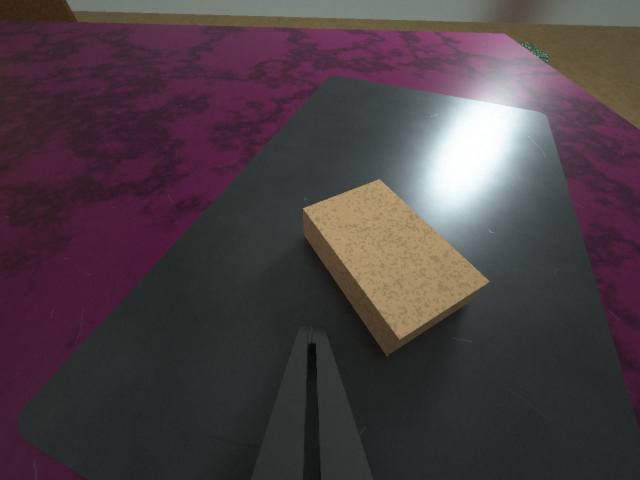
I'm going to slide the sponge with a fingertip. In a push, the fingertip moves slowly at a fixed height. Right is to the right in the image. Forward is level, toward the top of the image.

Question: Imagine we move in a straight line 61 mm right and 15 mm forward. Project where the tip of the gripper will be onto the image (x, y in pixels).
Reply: [410, 309]

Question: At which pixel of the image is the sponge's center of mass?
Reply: [382, 254]

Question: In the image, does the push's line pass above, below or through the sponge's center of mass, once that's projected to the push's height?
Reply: Below it

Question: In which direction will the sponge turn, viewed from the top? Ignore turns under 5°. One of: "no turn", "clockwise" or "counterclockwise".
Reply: counterclockwise

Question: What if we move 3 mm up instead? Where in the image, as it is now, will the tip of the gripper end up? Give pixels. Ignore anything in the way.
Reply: [311, 331]

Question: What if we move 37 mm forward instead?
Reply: [312, 277]
